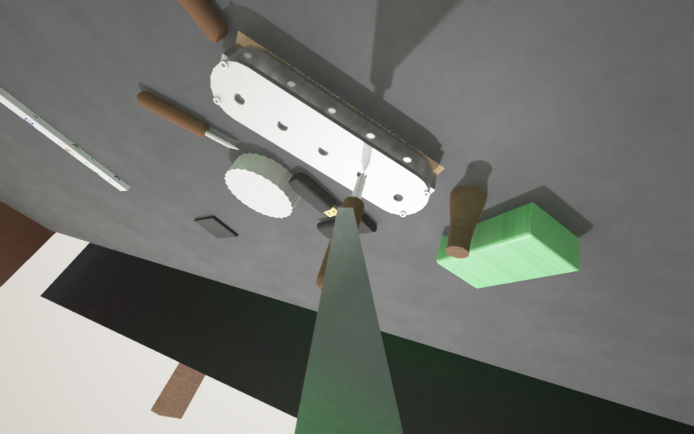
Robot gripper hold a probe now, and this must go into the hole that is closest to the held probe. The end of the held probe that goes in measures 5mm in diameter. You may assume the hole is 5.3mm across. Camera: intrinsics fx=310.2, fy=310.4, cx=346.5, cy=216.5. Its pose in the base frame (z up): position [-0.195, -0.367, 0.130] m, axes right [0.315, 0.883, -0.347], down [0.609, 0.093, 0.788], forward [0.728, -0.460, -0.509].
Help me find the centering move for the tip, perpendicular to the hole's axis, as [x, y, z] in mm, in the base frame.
[1.9, -1.7, 0.5]

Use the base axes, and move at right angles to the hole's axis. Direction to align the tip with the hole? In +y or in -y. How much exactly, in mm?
-y, 1.7 mm

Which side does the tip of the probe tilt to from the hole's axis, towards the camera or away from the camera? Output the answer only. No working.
Away

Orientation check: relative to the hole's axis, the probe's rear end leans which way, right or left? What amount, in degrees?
Right, 2 degrees

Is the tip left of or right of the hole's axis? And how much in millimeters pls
Right, 0.5 mm

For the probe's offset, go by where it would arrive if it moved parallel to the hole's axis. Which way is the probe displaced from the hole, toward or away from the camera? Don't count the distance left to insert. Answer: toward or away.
toward

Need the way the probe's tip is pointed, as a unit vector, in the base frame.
[0.18, -0.20, -0.96]

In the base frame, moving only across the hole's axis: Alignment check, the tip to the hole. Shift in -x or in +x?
+x
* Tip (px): (363, 172)
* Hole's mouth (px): (361, 175)
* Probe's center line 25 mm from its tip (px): (354, 202)
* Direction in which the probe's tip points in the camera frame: [0.21, -0.67, 0.71]

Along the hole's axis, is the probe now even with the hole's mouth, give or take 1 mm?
Yes
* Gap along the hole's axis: 0.2 mm
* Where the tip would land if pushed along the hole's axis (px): (363, 172)
